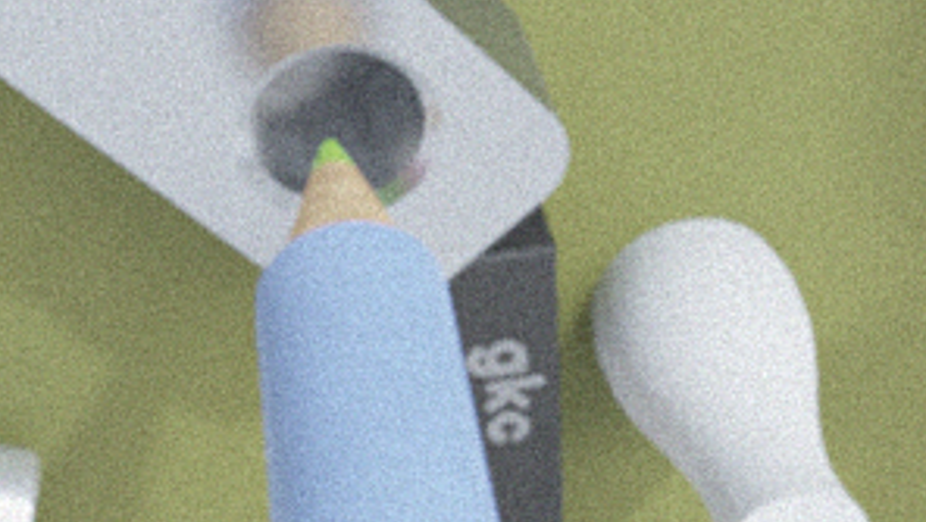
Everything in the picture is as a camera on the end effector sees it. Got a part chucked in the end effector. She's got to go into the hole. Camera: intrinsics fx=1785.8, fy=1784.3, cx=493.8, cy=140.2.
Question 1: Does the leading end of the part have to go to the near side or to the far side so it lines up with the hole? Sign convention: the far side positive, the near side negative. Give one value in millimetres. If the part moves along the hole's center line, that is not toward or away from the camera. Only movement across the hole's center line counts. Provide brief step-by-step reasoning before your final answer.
Leading end at (329, 148), hole at (339, 135)
Gap along the axis ≈ 0.2 mm
Pushed straight in, it lands at (329, 147)
Its miss has a component of 9.8 px to the far side
Scale that way ≈ 8.93 px/mm
Offset = 9.8 / 8.93 = 1.1 mm
So: -1.1
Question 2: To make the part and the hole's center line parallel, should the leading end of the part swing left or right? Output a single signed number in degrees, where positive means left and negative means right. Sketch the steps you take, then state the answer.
Leading end at (329, 148)
30 mm back along its center line: (359, 353)
If it were straight, that would be at (367, 349)
The difference has a component of 8.6 px left
At about 12.54 px/mm, that's 8.6 / 12.54 = 0.7 mm
Its tail end leans asin(0.7 / 30) = 1° that way, so its leading end points right
So: +1
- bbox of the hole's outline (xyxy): [250, 57, 427, 208]
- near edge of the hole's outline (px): (325, 59)
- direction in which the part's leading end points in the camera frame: [-0.16, -0.54, 0.82]
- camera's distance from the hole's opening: 16.8 cm
